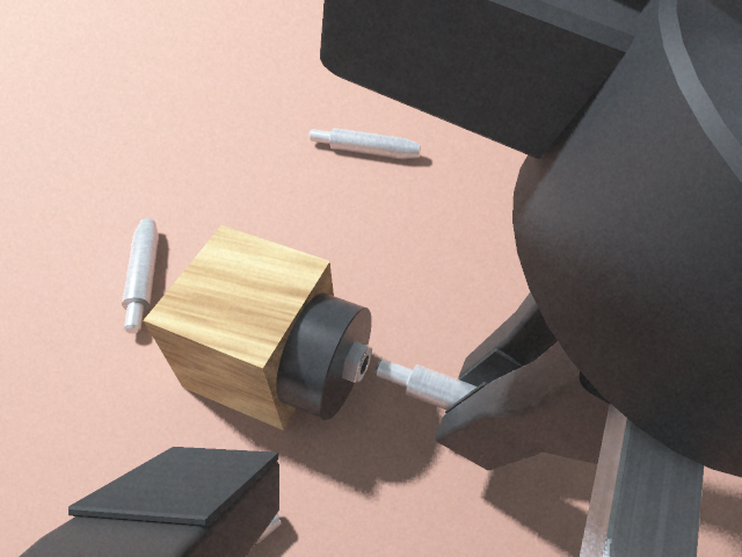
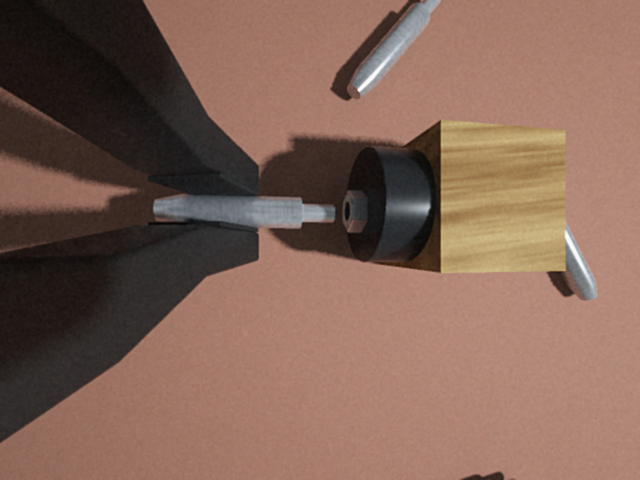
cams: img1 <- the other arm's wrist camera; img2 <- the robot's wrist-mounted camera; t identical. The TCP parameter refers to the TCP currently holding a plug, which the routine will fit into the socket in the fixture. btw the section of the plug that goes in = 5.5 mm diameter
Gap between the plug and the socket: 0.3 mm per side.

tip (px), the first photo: [377, 366]
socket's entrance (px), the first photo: [364, 364]
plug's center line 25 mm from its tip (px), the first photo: [456, 396]
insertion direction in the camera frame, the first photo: [-0.92, -0.30, 0.26]
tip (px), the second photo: [335, 213]
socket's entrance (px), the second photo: [347, 211]
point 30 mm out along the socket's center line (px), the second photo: [249, 209]
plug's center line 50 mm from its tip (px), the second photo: [162, 210]
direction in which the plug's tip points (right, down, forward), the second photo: [0.98, 0.00, 0.17]
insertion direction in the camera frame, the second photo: [0.98, 0.00, 0.17]
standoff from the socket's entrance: 4.0 mm
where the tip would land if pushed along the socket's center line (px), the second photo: [347, 213]
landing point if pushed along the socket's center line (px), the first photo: [365, 362]
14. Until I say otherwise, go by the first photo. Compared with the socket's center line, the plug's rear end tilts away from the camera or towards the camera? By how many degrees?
0°
